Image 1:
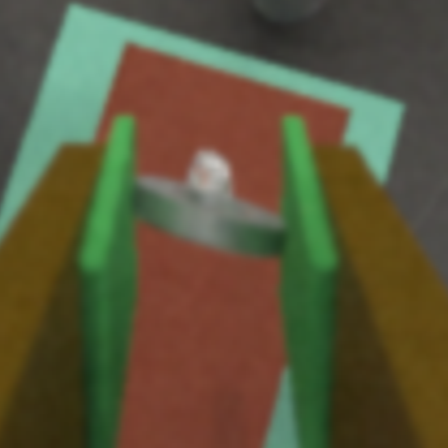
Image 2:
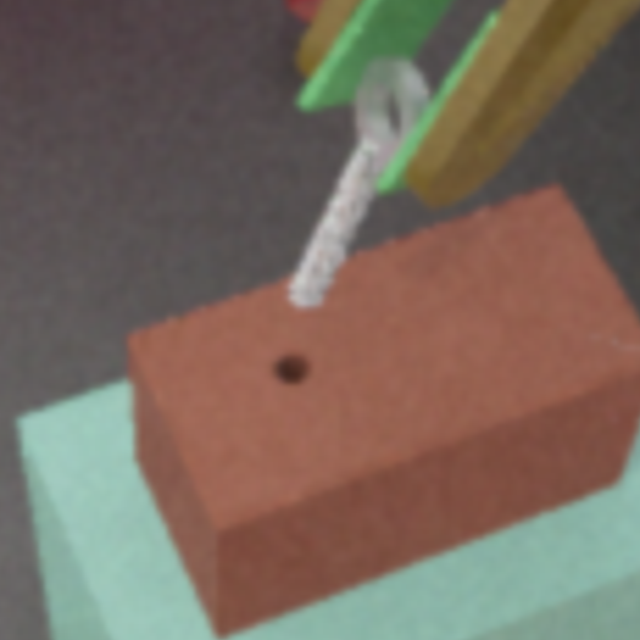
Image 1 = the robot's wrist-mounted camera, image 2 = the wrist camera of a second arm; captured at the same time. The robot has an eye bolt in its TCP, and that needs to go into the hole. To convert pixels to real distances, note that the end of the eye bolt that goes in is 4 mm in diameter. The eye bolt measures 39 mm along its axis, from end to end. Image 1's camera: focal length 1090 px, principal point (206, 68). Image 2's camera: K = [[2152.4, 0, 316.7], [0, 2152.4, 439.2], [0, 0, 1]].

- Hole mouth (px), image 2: (291, 367)
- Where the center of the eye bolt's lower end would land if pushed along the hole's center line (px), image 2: (299, 387)
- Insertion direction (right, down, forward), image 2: [-0.04, 0.48, 0.88]
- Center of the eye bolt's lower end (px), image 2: (305, 295)
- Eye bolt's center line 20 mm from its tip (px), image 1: (209, 195)
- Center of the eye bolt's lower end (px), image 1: (209, 170)
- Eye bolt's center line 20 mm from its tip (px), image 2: (357, 188)

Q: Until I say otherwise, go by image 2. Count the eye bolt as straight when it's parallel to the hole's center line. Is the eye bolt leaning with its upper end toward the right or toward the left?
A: Its upper end is leaning toward the right.

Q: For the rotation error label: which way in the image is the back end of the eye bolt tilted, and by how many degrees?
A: Right, 14.4°
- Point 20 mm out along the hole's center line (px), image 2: (297, 283)
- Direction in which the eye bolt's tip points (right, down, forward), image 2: [-0.30, 0.55, 0.78]
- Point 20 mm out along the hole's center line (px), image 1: (234, 185)

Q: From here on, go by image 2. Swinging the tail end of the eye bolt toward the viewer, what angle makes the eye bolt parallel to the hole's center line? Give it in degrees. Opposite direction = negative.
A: 7.5

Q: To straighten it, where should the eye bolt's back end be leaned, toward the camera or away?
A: It should be leaned toward the camera.
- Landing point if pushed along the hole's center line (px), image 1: (194, 199)
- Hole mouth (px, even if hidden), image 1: (217, 209)

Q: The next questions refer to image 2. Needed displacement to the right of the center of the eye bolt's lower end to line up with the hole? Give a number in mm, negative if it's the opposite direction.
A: -1.1
